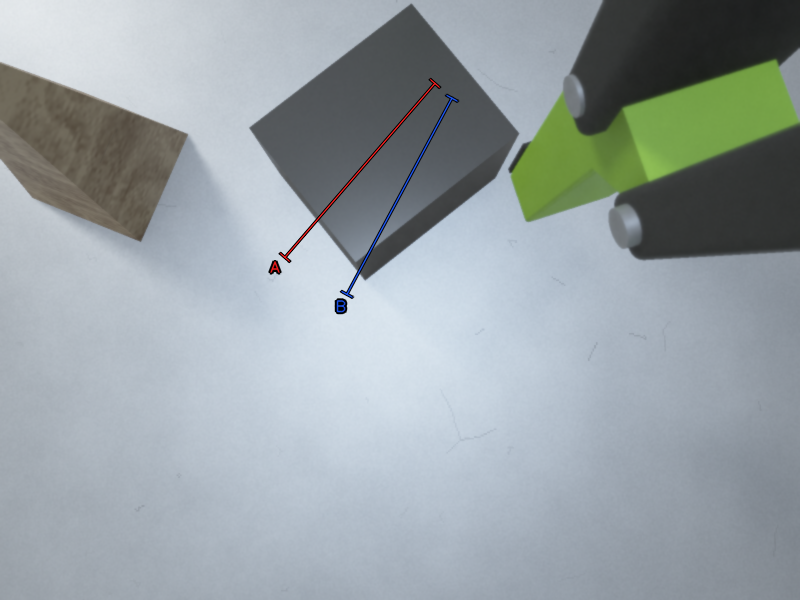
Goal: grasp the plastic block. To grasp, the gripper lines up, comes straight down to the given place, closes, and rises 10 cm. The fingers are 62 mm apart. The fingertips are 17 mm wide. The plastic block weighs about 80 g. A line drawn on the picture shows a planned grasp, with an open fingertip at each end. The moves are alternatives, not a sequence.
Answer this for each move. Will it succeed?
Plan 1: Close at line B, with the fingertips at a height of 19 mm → No
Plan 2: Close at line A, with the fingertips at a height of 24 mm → No
